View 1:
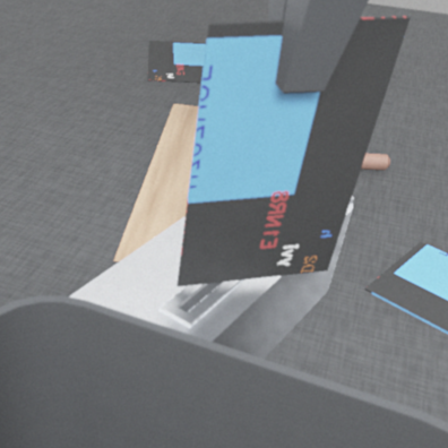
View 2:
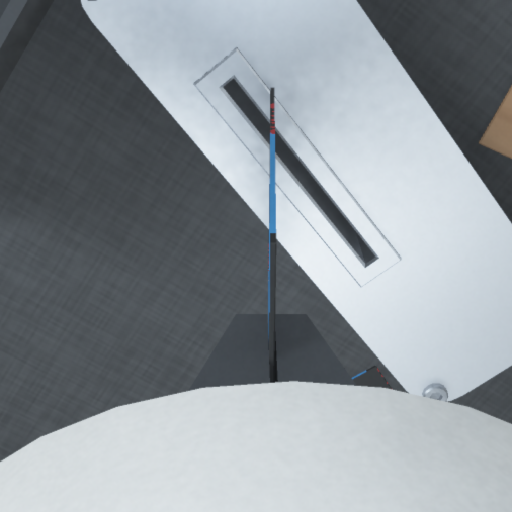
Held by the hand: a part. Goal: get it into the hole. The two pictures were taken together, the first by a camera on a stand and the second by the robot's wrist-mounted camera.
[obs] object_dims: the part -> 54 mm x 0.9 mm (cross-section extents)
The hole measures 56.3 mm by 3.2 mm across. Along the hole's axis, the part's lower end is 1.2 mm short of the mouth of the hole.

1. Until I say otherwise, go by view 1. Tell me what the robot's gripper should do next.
Tilt the part's tail end 2° away from the viewer, pivoting on its tip. Turn it 39° anticlockwise, as seen from its tail end. Shift the part 8 mm to the left and 4 mm away from the viewer. Then guide it straight in.
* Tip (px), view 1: (253, 278)
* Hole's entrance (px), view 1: (230, 269)
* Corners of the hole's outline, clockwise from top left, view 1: (178, 306), (267, 233), (274, 236), (186, 311)
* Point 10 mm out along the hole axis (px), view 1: (234, 245)
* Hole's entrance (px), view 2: (303, 177)
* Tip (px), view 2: (271, 201)
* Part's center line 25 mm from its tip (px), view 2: (271, 244)
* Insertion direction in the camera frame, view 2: [-0.02, -0.52, 0.85]
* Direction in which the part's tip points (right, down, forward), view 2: [0.02, -0.52, 0.85]
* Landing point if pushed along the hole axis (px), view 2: (270, 199)
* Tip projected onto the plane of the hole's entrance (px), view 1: (253, 281)
